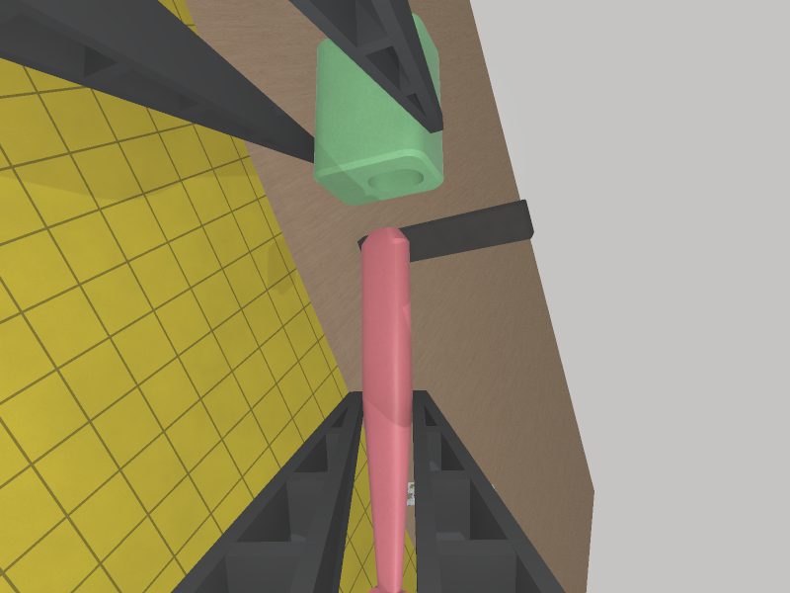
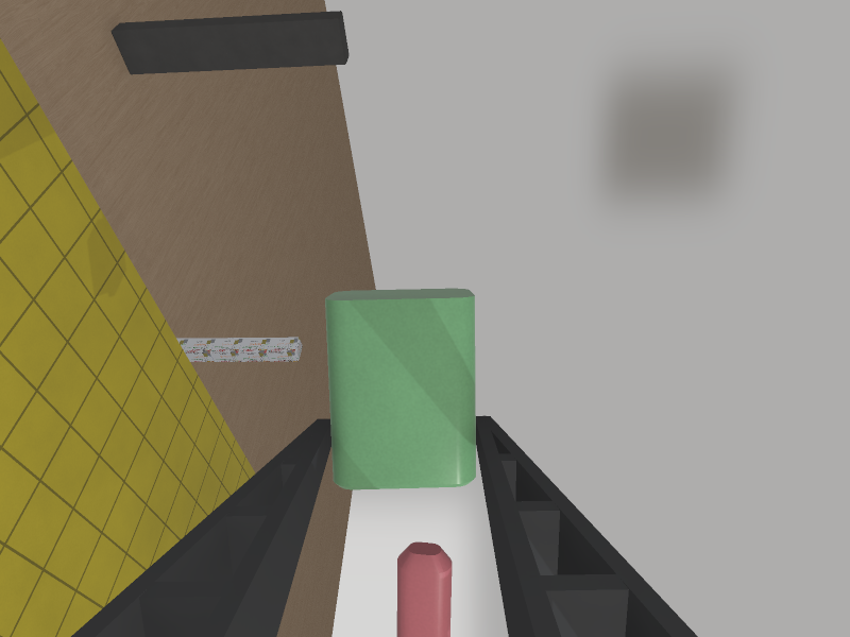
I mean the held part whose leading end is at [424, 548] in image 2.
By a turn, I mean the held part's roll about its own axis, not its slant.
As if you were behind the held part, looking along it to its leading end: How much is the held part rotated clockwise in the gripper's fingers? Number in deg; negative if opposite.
-31

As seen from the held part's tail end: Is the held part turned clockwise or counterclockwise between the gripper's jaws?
counterclockwise

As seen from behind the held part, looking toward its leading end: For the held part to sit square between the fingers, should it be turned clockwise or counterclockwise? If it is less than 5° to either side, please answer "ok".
clockwise

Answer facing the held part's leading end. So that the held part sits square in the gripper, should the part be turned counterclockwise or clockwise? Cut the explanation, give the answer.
counterclockwise
